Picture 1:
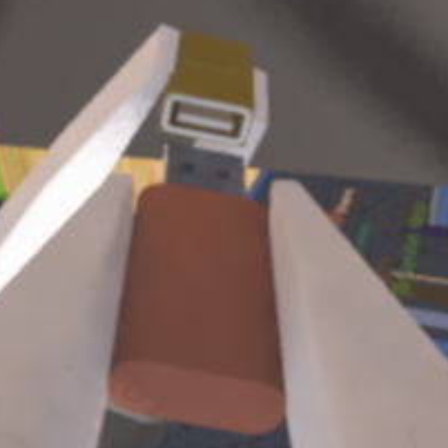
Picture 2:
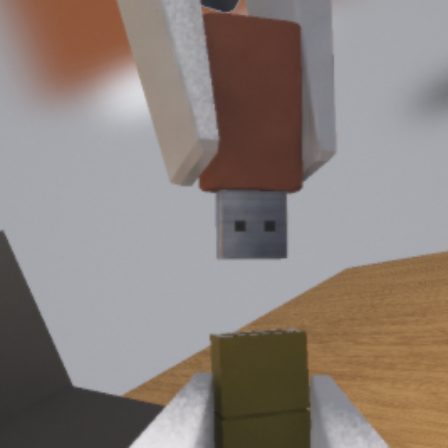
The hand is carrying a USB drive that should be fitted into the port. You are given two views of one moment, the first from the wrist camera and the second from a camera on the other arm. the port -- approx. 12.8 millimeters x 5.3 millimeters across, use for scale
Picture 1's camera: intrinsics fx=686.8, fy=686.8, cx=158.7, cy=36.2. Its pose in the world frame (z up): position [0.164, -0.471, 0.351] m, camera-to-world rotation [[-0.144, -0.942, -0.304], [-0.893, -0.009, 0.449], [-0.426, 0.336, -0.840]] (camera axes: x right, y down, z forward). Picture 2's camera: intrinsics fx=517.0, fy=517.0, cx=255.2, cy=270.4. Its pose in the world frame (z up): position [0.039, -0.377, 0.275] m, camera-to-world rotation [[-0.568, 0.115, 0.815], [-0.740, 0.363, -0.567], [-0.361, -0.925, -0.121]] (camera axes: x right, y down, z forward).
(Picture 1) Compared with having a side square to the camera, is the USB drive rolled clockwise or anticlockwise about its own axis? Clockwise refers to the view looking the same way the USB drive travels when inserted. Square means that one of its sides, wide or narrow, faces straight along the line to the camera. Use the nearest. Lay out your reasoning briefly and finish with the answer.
Across its leading end, its midline runs from [164, 152] to [241, 167]
Square to the camera, that would run from [164, 158] to [242, 161]
So it's rolled about 10° clockwise
=> clockwise

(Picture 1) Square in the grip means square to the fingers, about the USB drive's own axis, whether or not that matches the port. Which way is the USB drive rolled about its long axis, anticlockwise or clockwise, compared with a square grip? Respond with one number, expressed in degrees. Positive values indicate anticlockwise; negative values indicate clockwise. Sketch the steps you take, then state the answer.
Across its leading end, its midline runs from [164, 152] to [241, 167]
Square in the fingers, that would run from [164, 158] to [242, 161]
So it's rolled about 10° clockwise
=> -10

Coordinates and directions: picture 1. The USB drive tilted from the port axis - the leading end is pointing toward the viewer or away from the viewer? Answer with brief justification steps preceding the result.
If it were straight, the USB drive would be seen about 32° from end-on
It's seen about 36° from end-on
Its tail end leans 36 - 32 = 4° away from the viewer, so its leading end points toward the viewer
=> toward

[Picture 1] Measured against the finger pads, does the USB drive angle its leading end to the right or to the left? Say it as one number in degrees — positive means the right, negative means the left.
0

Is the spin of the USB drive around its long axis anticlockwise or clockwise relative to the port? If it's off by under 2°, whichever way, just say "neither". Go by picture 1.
neither
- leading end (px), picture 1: [203, 159]
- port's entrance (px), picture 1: [206, 119]
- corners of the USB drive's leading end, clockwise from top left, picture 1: [167, 140], [244, 155], [237, 178], [162, 164]
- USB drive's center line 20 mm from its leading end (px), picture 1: [200, 252]
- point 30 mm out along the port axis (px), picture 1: [203, 229]
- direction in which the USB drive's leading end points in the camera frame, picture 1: [0.07, -0.44, 0.90]
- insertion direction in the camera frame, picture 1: [0.08, -0.37, 0.93]
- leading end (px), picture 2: [252, 259]
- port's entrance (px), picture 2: [257, 332]
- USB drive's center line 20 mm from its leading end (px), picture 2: [250, 145]
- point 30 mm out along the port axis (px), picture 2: [249, 163]
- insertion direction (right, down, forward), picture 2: [0.05, 1.00, -0.04]
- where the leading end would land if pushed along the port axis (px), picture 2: [255, 332]
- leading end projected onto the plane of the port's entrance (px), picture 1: [204, 119]

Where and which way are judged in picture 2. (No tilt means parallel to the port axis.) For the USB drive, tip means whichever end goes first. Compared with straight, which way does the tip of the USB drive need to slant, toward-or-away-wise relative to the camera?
Toward the camera

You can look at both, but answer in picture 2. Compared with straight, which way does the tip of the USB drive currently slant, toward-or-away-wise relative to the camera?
Away from the camera

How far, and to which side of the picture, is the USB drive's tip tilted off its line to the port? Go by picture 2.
2° to the left

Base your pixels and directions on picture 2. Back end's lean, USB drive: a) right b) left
a
